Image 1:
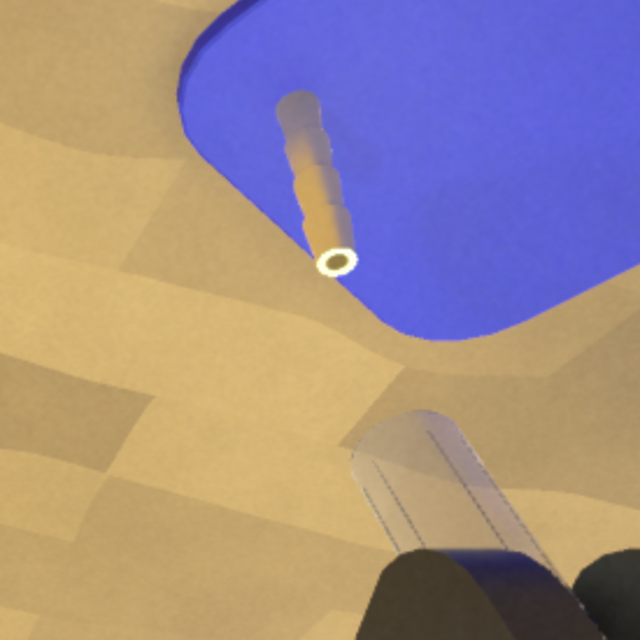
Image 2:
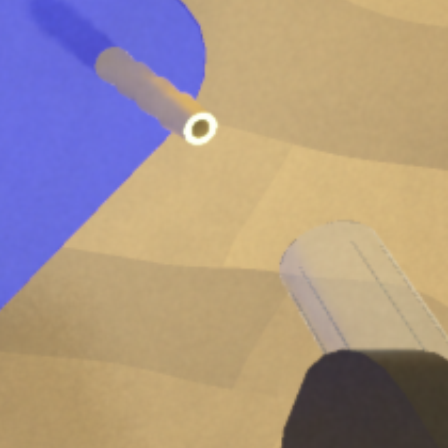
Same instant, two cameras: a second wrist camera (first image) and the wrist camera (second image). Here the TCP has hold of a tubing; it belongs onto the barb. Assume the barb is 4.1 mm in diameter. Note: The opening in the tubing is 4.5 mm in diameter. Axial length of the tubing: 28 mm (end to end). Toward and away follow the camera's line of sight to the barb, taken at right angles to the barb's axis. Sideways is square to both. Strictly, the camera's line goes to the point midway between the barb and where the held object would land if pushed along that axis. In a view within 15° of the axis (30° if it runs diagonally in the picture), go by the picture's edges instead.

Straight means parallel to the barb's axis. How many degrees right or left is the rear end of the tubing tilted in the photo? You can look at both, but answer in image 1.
11° right.
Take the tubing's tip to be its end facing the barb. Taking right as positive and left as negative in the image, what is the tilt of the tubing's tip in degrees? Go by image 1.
-11°
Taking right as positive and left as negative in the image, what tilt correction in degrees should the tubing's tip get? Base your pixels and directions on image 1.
11°
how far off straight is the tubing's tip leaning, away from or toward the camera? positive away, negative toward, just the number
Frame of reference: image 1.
+8°
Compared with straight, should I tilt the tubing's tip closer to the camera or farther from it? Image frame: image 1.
Closer to the camera.
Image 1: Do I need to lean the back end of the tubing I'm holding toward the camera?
No.
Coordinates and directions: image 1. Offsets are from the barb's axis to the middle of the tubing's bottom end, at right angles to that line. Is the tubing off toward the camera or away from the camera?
toward the camera
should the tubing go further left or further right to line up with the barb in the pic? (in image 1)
further left
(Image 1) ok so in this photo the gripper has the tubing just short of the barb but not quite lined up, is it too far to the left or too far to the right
too far to the right
